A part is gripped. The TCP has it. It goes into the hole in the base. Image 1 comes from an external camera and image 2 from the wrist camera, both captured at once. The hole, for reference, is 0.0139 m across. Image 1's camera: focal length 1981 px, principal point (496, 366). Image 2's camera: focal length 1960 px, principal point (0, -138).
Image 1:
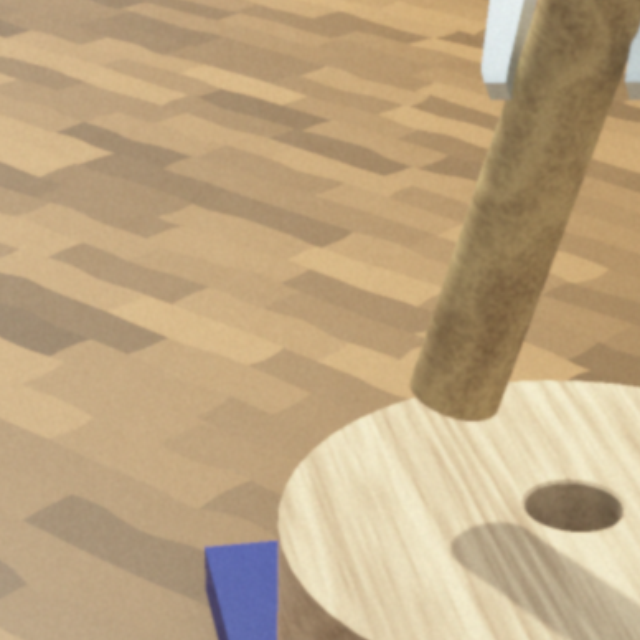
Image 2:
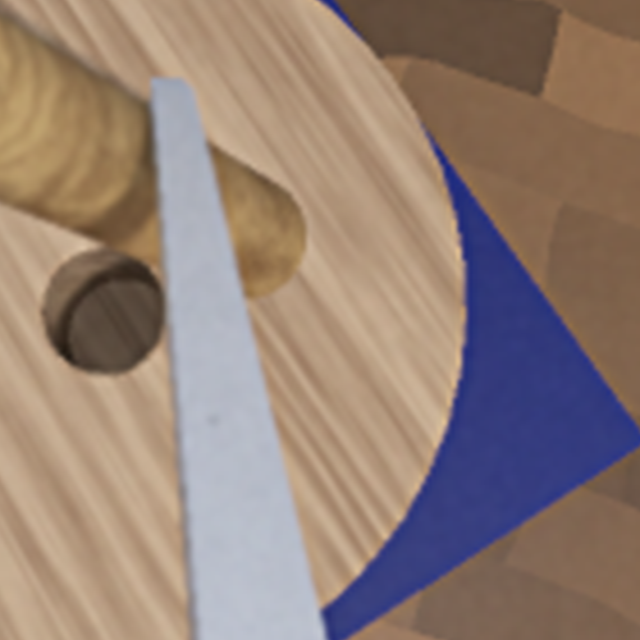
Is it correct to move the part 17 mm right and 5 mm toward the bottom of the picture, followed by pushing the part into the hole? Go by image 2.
No. That move goes the wrong way. Tilt the part's rear end 15.0° right, pivoting on its tip. Shift the part 17 mm left and 5 mm toward the bottom of the picture. Then slide it straight in.
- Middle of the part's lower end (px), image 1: (454, 394)
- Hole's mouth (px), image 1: (574, 505)
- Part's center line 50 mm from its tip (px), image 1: (572, 61)
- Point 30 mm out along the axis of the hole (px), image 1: (590, 308)
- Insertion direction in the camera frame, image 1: [-0.05, 0.90, 0.44]
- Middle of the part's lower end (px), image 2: (247, 236)
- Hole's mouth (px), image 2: (103, 309)
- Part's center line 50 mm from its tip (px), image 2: (66, 145)
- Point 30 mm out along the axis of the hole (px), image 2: (71, 269)
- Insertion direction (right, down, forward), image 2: [0.15, 0.34, 0.93]
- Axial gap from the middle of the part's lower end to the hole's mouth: 16 mm
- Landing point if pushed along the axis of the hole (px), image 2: (252, 261)
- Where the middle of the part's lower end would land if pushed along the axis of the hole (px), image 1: (449, 500)
